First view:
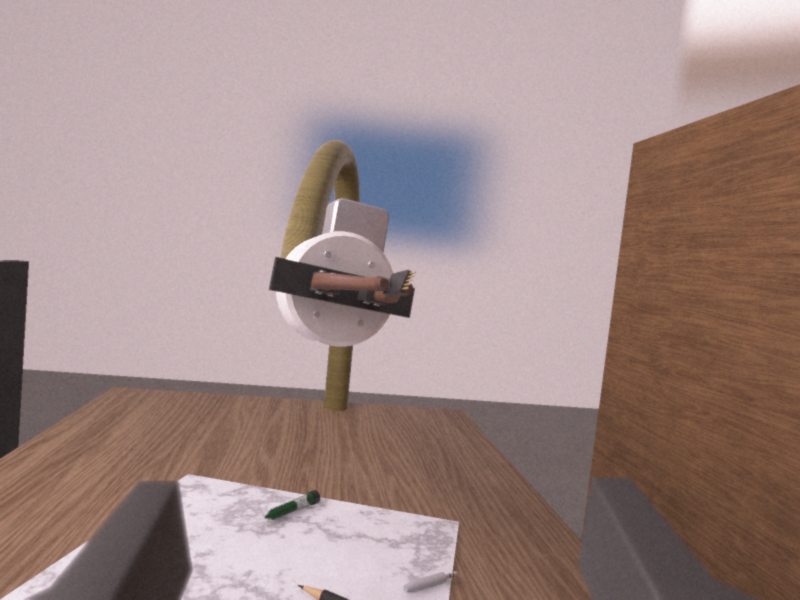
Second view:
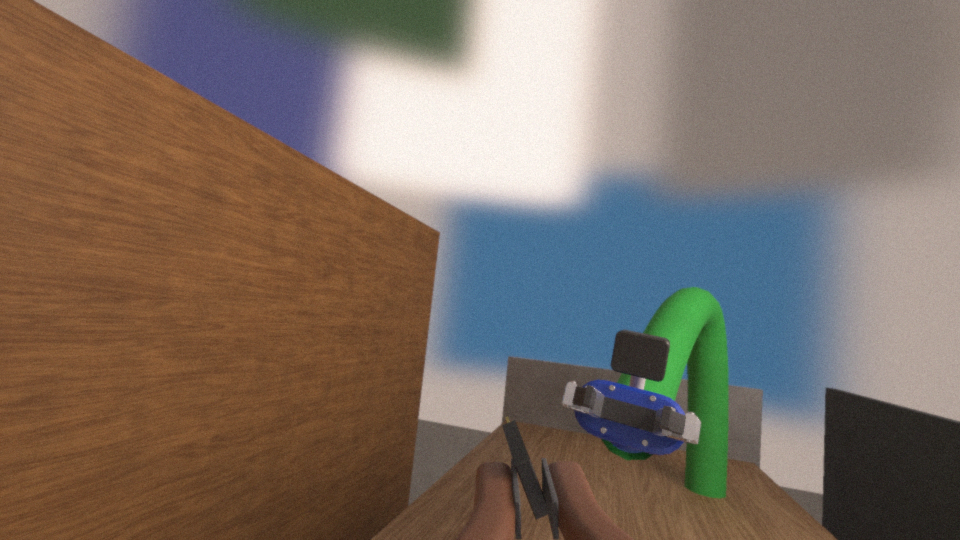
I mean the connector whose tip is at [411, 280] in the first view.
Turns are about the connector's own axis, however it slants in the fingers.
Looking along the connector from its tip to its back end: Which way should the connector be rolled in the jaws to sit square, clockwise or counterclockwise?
Counterclockwise
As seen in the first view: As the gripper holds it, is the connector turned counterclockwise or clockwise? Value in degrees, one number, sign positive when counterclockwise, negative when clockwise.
-19
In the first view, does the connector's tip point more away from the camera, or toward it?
Toward
